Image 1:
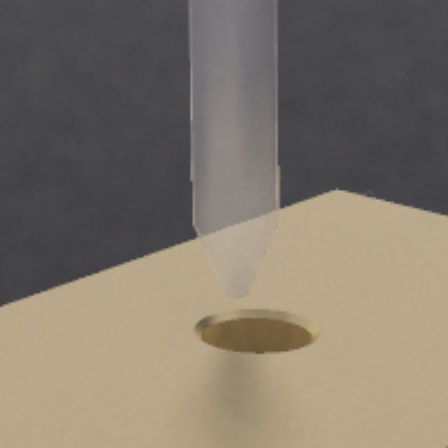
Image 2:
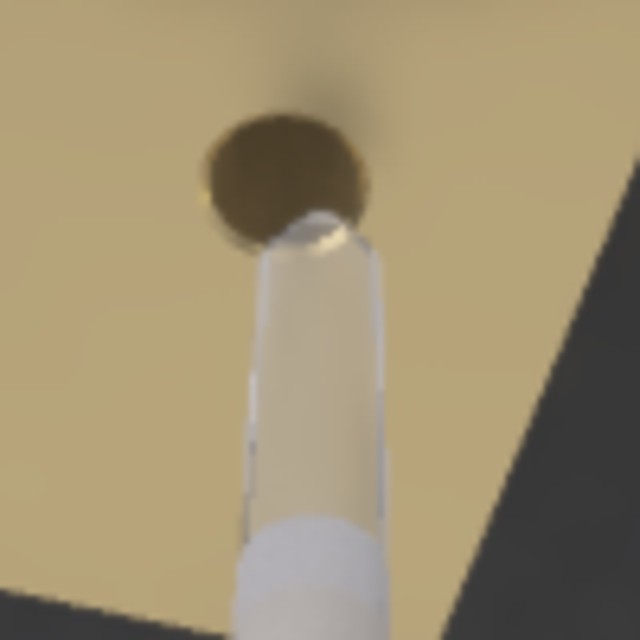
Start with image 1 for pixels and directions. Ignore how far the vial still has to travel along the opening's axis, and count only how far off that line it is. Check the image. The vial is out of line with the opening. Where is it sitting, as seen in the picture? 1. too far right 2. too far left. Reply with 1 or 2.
2
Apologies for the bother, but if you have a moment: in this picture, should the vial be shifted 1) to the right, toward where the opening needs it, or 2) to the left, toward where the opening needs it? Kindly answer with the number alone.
1
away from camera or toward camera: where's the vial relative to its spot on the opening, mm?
away from camera, 3 mm
